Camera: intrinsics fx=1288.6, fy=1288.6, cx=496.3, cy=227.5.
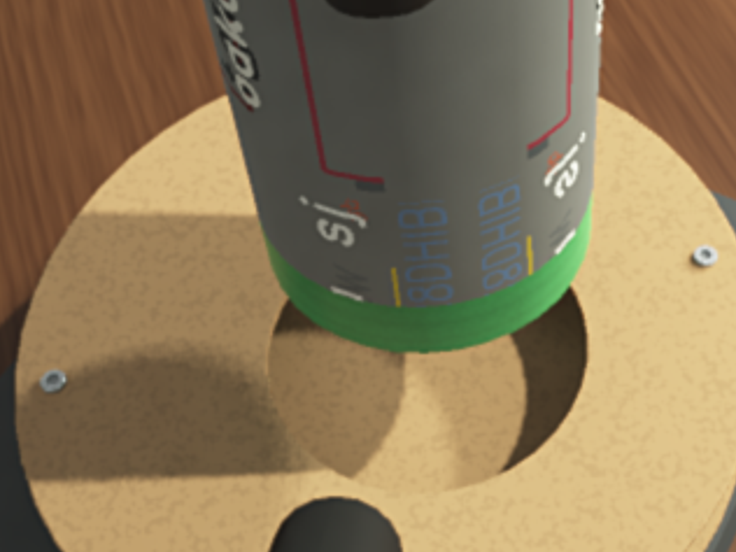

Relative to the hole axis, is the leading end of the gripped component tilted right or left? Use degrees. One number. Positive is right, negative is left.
-1
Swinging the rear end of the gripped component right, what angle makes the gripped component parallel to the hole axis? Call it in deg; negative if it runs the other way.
-1
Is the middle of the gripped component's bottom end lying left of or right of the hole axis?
right
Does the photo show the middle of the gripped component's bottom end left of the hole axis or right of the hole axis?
right
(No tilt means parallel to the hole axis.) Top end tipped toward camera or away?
away
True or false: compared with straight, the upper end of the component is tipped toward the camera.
False
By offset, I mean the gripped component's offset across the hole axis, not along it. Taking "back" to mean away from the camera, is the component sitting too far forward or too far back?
too far back
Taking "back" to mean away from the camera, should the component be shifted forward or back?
forward
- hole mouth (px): [427, 343]
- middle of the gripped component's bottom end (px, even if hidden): [429, 227]
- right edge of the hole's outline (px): [585, 320]
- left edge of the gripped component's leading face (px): [280, 246]
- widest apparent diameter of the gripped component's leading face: 299 px
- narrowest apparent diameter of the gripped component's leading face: 227 px
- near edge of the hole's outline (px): [447, 490]
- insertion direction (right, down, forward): [0.04, 0.59, 0.81]
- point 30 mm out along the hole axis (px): [413, 253]
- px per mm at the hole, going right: 5.3
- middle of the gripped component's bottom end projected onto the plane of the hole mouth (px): [442, 325]
